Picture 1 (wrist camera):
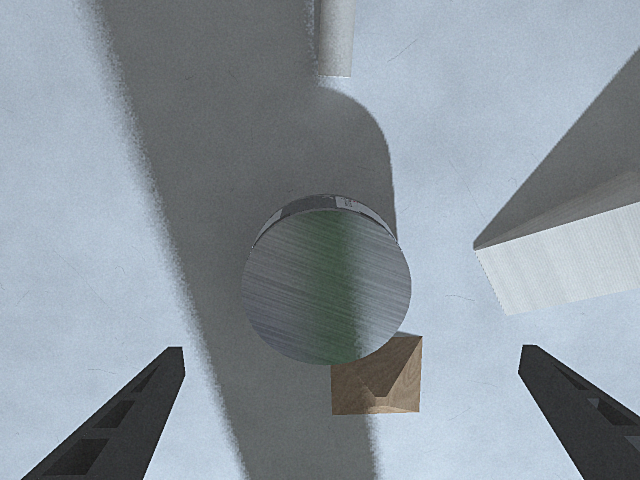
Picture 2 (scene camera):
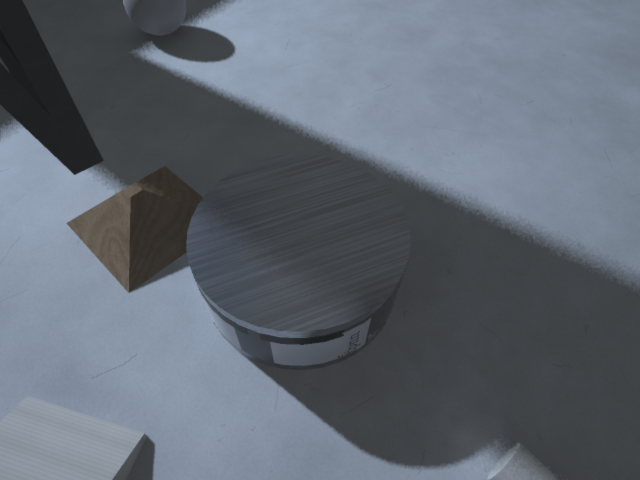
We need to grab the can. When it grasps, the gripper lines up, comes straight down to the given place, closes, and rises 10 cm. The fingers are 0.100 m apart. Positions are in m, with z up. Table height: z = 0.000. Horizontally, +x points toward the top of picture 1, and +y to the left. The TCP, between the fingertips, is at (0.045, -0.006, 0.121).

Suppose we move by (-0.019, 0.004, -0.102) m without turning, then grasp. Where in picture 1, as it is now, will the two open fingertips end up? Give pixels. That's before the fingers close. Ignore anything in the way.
(235, 279) and (423, 279)

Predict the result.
It's held firmly, and lifts cleanly.

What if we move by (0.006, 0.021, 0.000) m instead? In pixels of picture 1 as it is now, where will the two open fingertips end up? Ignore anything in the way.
(109, 342) and (451, 340)

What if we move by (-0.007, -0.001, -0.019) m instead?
(206, 347) and (496, 345)
